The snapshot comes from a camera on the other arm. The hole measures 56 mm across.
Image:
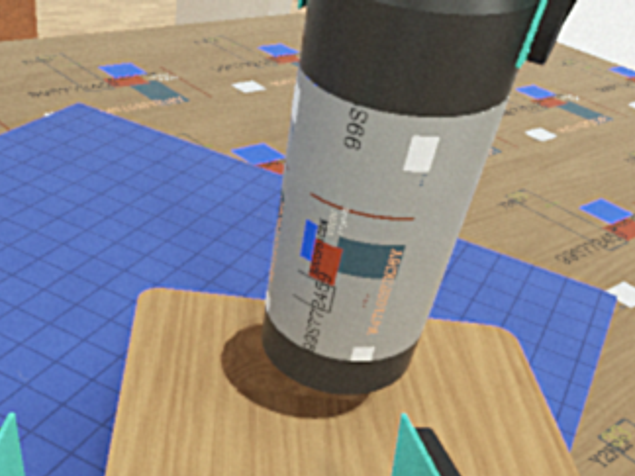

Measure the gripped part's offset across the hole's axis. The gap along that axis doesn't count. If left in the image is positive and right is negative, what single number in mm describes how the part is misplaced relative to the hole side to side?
-11.0 mm

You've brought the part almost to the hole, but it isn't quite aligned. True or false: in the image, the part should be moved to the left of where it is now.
True

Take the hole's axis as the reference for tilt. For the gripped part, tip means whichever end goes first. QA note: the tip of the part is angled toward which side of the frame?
Right

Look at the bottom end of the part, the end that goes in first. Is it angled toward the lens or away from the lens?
away

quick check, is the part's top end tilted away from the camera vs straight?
no
